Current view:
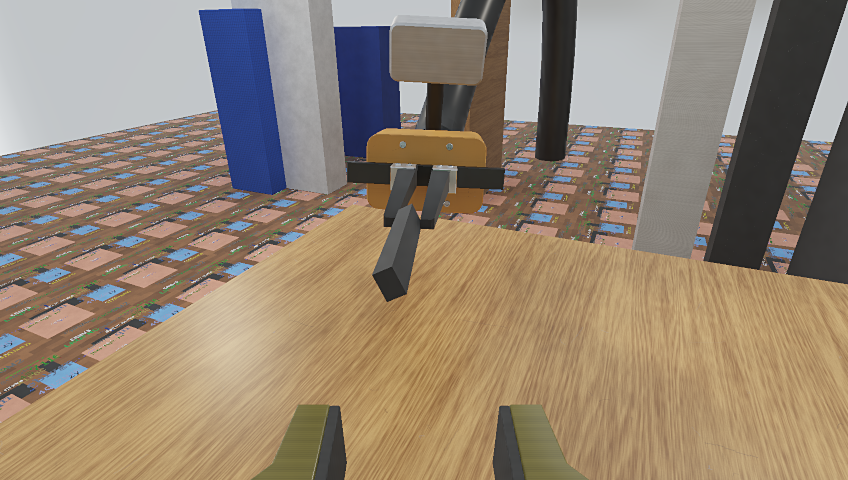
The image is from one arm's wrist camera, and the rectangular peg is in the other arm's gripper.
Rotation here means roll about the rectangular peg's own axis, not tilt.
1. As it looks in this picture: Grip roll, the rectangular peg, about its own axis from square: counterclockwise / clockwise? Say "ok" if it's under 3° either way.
counterclockwise

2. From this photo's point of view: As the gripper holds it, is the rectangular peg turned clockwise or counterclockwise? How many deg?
counterclockwise, 28°

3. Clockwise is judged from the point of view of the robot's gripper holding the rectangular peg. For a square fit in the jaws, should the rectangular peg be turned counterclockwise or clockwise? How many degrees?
counterclockwise, 28°
